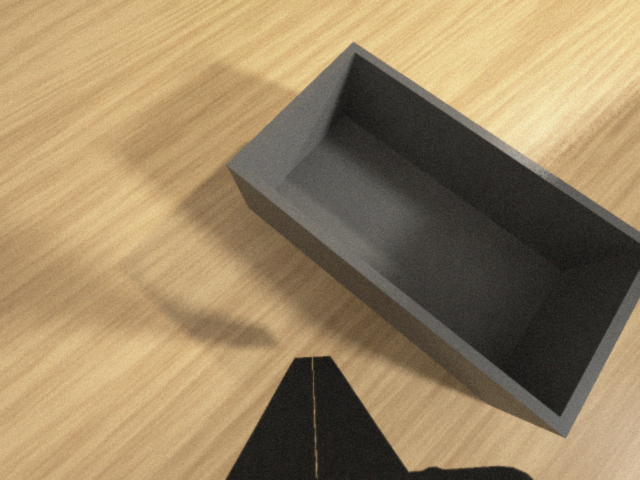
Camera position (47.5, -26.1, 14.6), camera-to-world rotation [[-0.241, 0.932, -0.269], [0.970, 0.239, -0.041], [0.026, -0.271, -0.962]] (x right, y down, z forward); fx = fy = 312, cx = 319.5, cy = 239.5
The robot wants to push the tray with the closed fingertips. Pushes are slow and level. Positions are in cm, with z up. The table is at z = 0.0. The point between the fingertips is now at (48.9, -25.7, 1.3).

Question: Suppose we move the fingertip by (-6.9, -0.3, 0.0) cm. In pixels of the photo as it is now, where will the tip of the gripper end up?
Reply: (343, 206)

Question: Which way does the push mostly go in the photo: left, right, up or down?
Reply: up

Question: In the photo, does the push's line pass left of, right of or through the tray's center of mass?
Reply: Left of it

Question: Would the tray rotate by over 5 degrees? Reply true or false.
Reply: true
